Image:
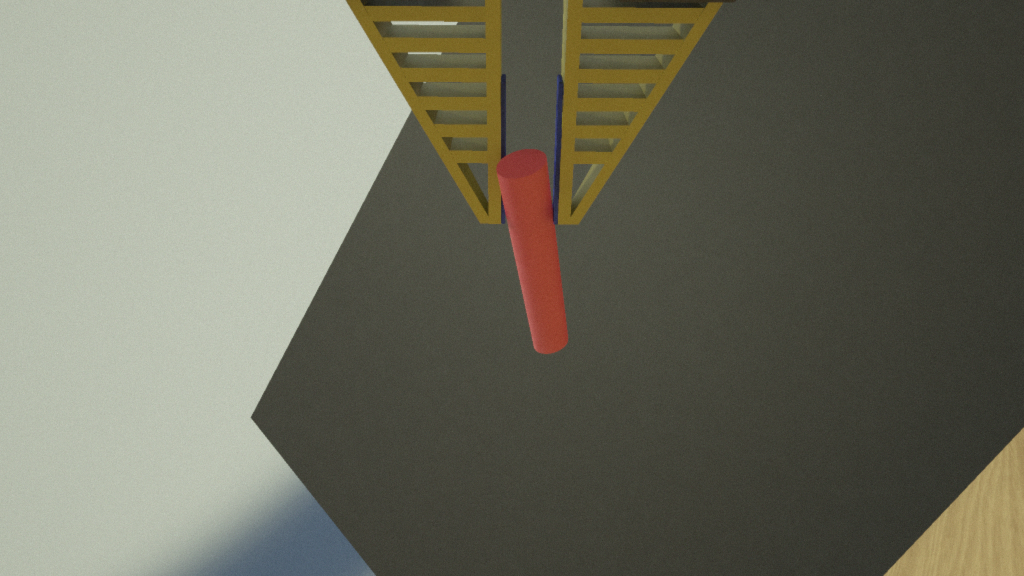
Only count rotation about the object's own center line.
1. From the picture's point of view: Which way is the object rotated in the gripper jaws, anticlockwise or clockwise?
Anticlockwise

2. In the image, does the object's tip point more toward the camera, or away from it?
Away

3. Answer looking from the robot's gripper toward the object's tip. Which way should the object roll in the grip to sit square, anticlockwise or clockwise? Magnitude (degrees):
18° clockwise

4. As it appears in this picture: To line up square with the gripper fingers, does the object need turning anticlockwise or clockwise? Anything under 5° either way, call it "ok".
Clockwise
